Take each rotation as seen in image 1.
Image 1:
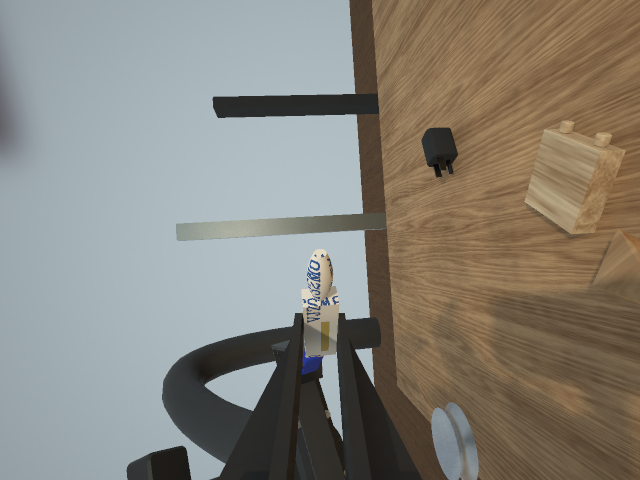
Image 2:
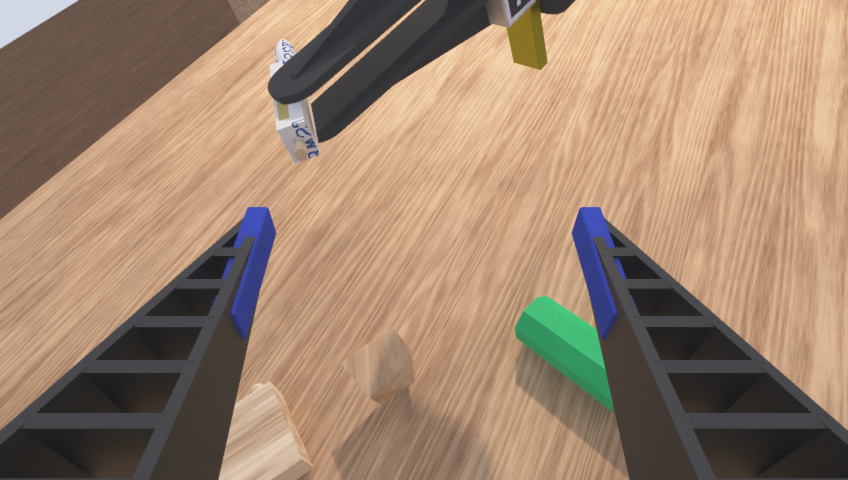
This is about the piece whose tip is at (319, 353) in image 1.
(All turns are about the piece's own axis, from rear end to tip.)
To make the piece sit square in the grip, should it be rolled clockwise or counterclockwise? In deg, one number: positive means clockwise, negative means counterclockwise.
7
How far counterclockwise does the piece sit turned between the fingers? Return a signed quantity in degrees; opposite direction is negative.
7
